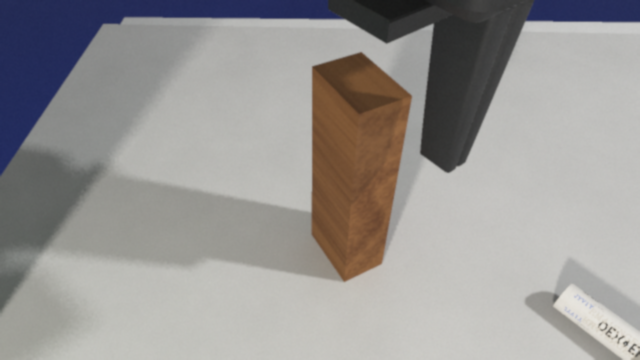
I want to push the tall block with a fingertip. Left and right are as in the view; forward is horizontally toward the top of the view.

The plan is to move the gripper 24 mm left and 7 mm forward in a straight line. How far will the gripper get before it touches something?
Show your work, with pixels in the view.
Path of the gripper's tip: [442, 159] to [382, 146]
Height above the table: 100 mm to 100 mm
After 18 mm, a finger hits the tall block at [401, 98].
Answer: About 18 mm
